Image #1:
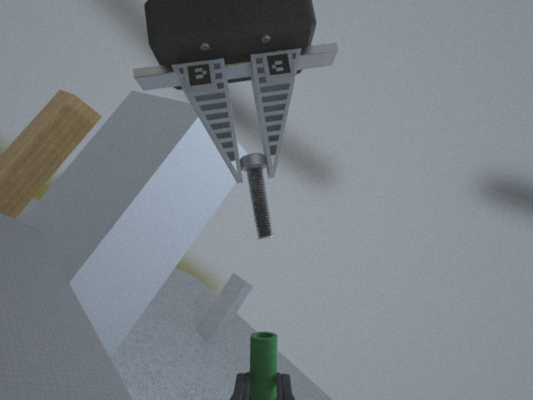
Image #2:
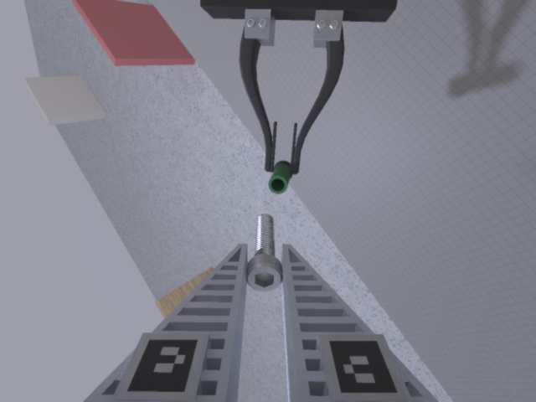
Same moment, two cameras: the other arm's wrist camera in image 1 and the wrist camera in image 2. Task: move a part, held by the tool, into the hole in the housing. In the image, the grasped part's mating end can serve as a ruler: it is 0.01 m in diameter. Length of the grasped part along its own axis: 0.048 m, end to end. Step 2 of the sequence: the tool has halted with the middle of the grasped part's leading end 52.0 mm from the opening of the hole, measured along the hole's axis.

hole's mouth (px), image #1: (263, 335)
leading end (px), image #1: (265, 238)
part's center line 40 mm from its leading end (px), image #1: (254, 170)
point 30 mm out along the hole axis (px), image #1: (264, 278)
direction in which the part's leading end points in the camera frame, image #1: [0.16, 0.98, -0.15]
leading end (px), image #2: (265, 220)
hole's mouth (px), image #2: (277, 185)
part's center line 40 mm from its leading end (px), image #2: (264, 266)
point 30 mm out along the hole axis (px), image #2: (271, 202)
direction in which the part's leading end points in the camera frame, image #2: [0.00, -0.44, 0.90]
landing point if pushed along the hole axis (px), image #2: (277, 187)
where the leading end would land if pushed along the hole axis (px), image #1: (263, 334)

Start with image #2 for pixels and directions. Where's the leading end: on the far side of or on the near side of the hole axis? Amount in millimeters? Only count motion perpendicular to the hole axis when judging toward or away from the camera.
far side, 1 mm

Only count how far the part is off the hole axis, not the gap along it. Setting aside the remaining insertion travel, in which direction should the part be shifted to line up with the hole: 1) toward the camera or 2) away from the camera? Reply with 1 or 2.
1

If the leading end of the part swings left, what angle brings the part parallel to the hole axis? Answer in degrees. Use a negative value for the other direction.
-10.0
